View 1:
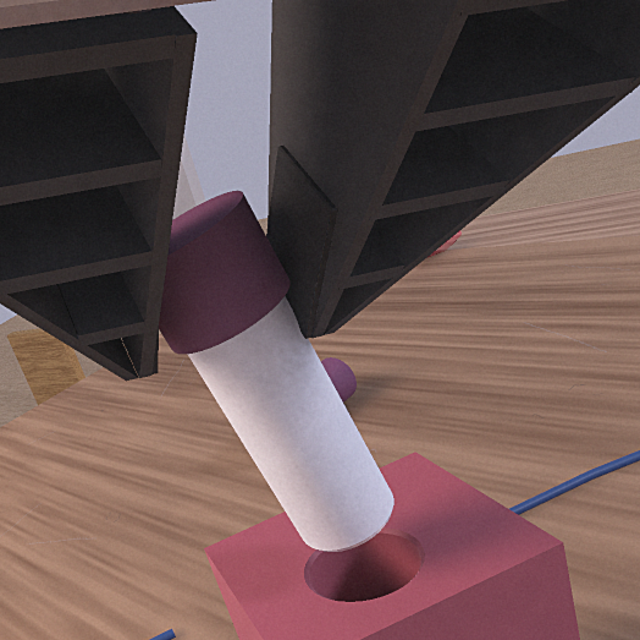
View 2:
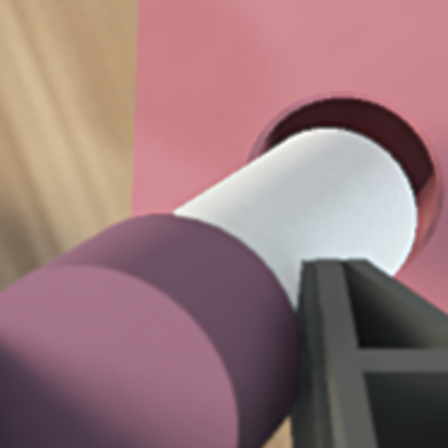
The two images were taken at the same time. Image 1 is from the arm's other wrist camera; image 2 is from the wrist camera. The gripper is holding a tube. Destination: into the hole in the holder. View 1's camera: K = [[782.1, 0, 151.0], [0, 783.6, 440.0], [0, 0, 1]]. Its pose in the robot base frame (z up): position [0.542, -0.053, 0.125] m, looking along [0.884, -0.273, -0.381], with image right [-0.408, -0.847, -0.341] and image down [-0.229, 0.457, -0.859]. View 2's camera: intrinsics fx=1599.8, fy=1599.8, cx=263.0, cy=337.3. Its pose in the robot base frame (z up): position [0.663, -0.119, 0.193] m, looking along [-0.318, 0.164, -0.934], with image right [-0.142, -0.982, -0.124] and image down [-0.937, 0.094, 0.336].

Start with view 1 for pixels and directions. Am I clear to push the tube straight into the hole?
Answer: No. Tilt the tube's tail end 11 deg right and 4 deg away from the camera, pivoting on its tip. Then guide it straight in.
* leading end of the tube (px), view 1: (349, 519)
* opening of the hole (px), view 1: (362, 562)
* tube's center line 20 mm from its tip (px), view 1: (287, 414)
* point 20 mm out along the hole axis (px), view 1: (328, 448)
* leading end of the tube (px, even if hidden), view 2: (335, 211)
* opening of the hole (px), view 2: (342, 190)
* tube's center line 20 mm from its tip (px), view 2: (259, 274)
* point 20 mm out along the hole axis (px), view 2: (323, 255)
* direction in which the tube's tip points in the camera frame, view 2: [0.32, -0.30, 0.90]
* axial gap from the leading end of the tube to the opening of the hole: 8 mm
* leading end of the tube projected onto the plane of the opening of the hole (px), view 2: (342, 188)
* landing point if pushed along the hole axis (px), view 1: (361, 562)
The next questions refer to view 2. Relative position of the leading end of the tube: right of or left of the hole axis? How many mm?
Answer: 0 mm
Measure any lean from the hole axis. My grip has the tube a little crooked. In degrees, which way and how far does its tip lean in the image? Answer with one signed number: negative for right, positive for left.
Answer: -11°
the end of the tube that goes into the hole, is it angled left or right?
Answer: right
